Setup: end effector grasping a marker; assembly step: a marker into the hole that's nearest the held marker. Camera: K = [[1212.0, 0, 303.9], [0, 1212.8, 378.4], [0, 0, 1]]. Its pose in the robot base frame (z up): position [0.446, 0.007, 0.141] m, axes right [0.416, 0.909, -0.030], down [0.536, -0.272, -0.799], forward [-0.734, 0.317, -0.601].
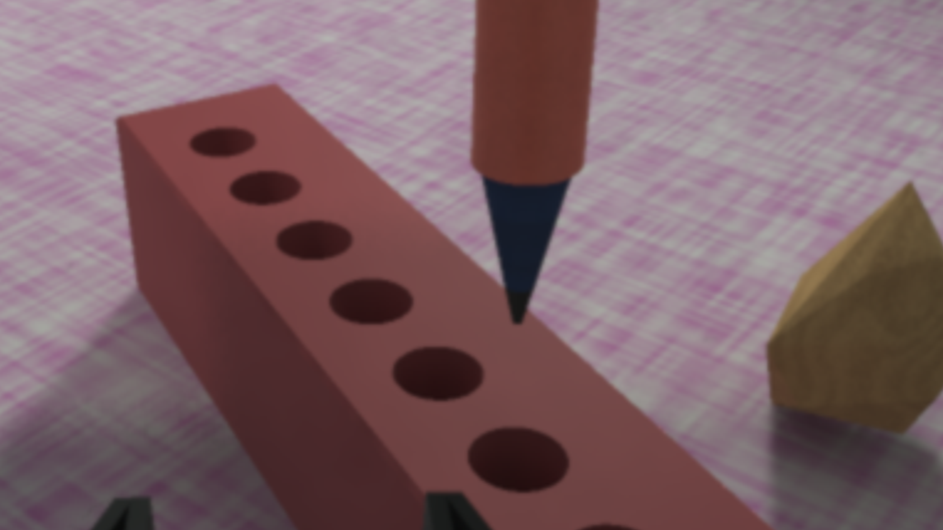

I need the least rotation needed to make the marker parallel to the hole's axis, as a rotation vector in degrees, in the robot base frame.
[1, 3, 0]
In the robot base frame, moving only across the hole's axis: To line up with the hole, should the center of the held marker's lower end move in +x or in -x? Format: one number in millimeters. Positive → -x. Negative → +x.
-1.9
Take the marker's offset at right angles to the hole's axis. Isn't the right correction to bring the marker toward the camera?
Yes
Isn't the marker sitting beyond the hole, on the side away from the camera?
Yes
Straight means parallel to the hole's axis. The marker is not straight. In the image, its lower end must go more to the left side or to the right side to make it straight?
left
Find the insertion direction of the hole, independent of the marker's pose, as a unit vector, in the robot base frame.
[0.00, 0.00, -1.00]
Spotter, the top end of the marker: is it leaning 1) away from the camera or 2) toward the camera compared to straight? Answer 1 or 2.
1
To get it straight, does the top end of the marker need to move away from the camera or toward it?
Toward
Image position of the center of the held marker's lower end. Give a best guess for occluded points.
[517, 322]
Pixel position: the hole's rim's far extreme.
[520, 427]
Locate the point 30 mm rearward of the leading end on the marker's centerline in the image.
[532, 74]
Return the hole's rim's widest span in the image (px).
102 px
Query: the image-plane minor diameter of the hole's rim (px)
65 px
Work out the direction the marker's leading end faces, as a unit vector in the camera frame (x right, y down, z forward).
[0.04, 0.83, 0.55]
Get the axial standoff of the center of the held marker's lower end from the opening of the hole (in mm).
19.9 mm
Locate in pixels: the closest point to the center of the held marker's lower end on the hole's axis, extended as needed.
[531, 329]
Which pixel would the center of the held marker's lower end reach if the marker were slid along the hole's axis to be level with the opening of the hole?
[505, 451]
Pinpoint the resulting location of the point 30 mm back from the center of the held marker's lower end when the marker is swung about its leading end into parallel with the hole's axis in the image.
[539, 81]
